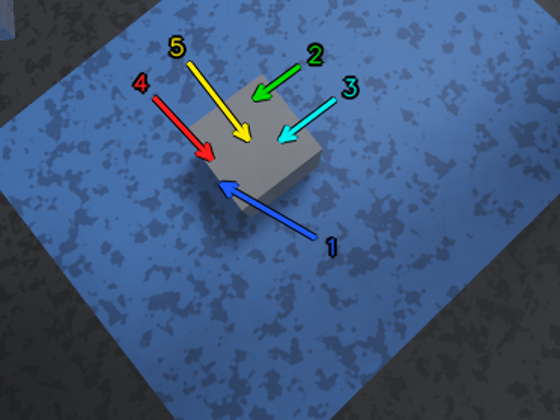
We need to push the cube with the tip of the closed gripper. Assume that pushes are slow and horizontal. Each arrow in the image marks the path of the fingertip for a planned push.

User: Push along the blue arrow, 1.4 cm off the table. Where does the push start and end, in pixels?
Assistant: From (314, 237) to (222, 184)

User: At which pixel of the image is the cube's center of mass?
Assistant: (256, 150)

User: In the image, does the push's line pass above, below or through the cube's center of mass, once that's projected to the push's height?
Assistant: Below it

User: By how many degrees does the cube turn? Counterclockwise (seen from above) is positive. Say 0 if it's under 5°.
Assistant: -46
